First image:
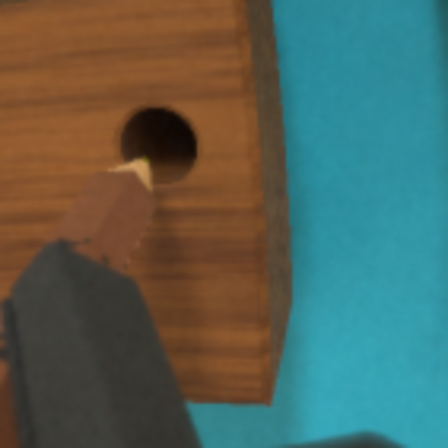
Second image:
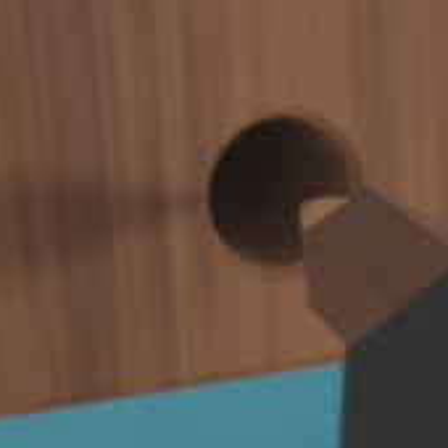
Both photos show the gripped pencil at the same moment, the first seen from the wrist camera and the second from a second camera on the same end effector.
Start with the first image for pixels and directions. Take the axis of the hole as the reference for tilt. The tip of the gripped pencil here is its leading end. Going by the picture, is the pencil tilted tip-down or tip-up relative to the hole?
tip-up
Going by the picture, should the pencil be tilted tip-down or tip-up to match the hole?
tip-down
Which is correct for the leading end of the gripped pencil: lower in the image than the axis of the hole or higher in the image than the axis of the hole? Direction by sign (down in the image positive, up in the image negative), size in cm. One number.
0.05
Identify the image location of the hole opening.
[157, 147]
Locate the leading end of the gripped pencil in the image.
[145, 161]
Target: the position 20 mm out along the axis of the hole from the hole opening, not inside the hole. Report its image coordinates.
[127, 185]
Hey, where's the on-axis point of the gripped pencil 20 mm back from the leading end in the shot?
[111, 216]
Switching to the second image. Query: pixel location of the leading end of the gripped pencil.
[307, 207]
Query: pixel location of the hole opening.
[283, 195]
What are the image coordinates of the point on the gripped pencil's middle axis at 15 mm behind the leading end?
[366, 258]
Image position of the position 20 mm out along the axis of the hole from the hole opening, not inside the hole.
[384, 263]
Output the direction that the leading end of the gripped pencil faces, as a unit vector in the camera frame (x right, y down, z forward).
[-0.26, -0.40, 0.88]
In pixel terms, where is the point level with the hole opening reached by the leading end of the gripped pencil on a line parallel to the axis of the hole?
[278, 188]
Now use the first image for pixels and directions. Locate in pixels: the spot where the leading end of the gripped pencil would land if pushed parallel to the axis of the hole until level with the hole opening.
[153, 150]
